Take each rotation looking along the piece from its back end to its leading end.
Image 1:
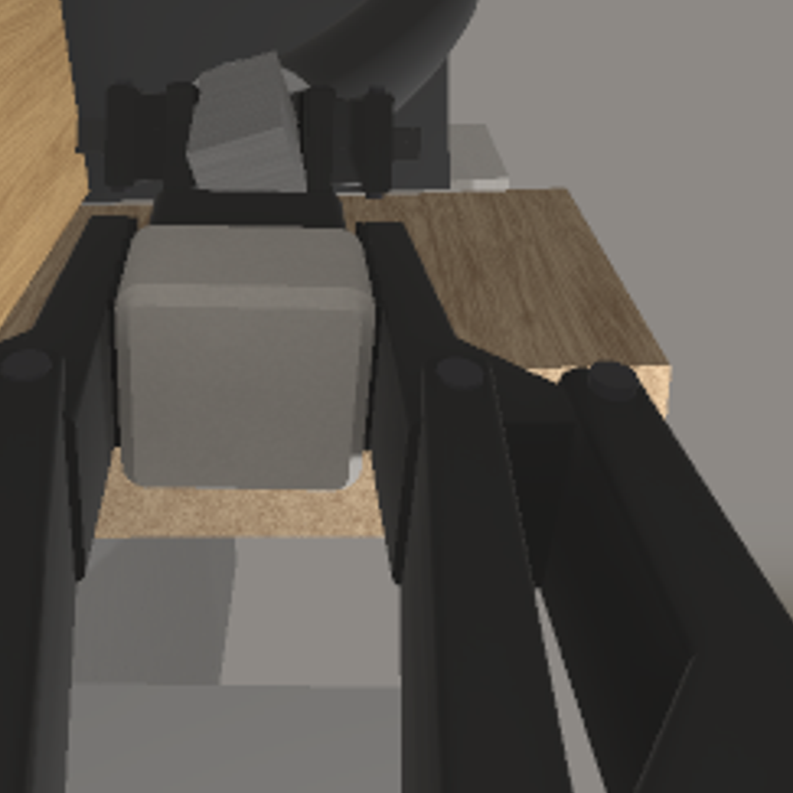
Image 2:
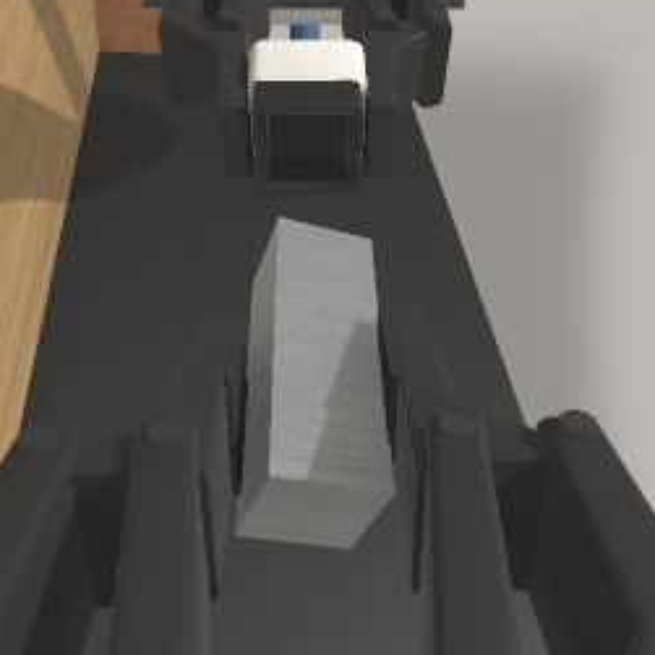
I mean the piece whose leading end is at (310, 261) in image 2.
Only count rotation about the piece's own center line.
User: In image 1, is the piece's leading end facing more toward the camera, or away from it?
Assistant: toward
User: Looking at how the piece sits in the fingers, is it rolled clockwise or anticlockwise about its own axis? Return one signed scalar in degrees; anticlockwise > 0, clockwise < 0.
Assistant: -19
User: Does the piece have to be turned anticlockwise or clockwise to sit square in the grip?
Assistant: anticlockwise
